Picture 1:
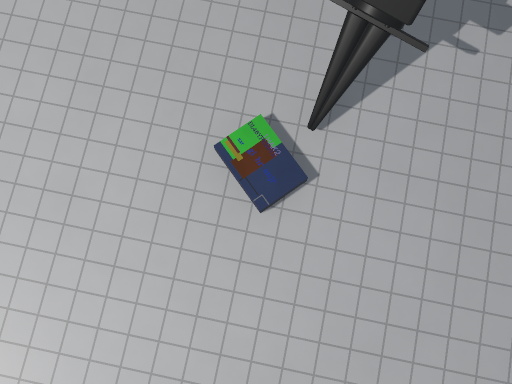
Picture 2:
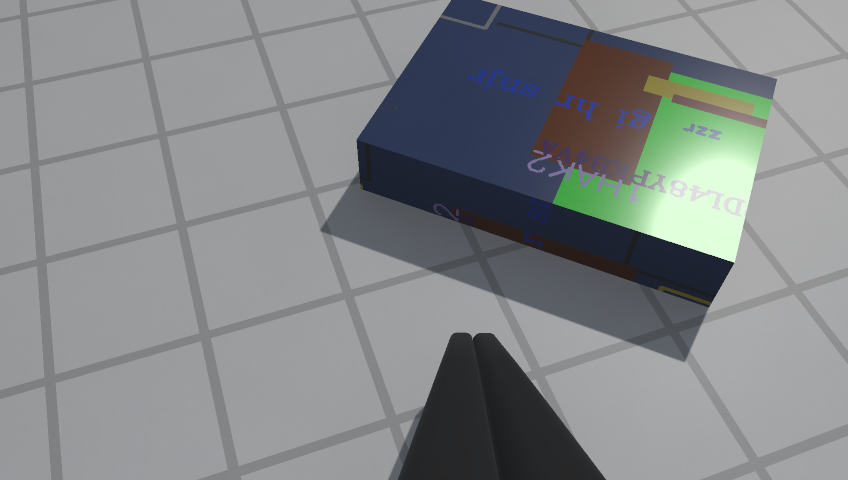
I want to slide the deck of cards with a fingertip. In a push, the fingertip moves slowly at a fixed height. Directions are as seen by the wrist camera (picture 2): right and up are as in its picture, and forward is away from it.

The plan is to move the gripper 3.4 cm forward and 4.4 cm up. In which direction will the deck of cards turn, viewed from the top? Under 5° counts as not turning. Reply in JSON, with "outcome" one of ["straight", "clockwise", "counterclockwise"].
{"outcome": "clockwise"}
